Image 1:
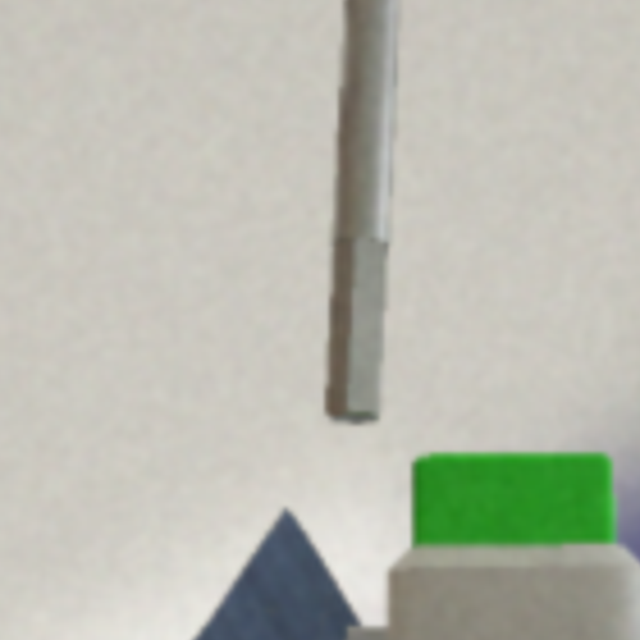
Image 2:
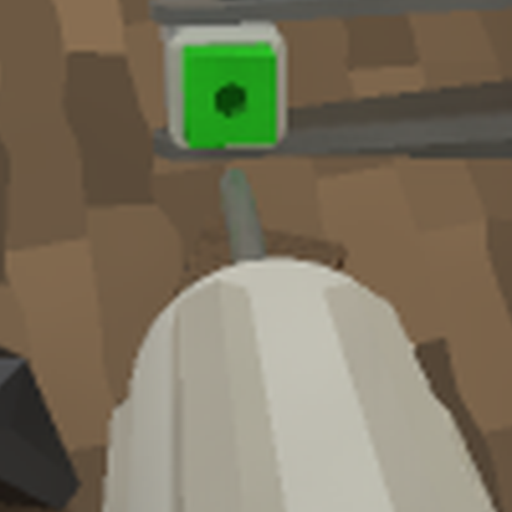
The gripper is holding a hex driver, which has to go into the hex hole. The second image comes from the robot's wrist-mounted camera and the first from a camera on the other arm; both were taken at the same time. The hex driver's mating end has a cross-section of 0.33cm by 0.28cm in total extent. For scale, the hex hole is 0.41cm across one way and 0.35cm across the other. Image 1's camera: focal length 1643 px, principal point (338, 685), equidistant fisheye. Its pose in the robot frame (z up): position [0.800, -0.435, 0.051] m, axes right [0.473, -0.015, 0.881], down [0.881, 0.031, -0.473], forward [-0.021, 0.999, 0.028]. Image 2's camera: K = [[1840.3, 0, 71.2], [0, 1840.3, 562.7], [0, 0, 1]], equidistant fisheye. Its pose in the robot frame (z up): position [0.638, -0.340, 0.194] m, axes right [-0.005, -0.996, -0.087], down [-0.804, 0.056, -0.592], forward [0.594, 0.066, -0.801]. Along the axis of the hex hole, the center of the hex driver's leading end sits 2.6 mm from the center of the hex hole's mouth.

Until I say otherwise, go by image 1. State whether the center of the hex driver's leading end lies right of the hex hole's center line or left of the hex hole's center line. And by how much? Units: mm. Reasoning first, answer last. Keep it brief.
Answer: Tip at (352, 419), hex hole at (507, 464)
Gap along the axis ≈ 2.6 mm
Pushed straight in, it lands at (353, 466)
Its miss has a component of 154.0 px left
Scale that way ≈ 18.36 px/mm
Offset = 154.0 / 18.36 = 8.4 mm
So: left, 8.4 mm
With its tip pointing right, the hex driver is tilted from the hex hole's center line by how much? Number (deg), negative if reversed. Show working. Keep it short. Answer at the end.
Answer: Tip at (352, 419)
20 mm back along its center line: (368, 82)
If it were straight, that would be at (346, 77)
The difference has a component of 21.3 px right
At about 17.53 px/mm, that's 21.3 / 17.53 = 1.2 mm
Its rear end leans asin(1.2 / 20) = 3° that way, so its tip points left
So: -3
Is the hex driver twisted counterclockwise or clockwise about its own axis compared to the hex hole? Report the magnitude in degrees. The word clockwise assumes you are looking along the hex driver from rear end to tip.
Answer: Can't tell exactly from this view: somewhere between 16° counterclockwise and 52° counterclockwise. A closer look or another angle would help.
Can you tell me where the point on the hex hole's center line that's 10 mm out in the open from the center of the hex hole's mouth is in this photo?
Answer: (501, 287)
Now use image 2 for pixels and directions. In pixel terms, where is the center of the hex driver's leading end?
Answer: (234, 182)
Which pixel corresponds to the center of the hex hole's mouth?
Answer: (231, 100)
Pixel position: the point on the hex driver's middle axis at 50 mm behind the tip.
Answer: (256, 297)
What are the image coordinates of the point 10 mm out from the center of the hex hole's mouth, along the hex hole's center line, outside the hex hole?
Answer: (238, 120)
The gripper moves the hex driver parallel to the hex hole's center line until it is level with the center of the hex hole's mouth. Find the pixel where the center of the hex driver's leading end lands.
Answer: (233, 176)
